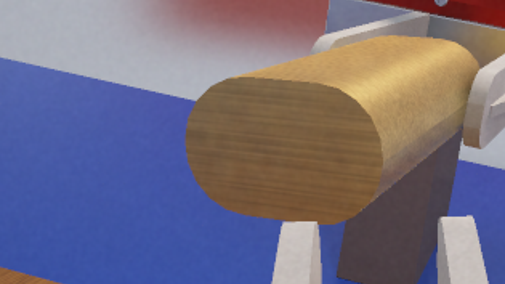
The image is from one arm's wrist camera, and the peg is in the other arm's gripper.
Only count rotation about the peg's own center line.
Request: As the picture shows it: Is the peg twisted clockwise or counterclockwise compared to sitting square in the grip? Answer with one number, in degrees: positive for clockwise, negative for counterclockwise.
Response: -8
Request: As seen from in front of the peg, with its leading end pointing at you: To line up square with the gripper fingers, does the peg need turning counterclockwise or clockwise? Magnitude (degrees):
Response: 8° clockwise
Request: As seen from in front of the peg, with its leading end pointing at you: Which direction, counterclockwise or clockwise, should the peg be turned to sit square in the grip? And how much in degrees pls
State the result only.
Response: 8° clockwise
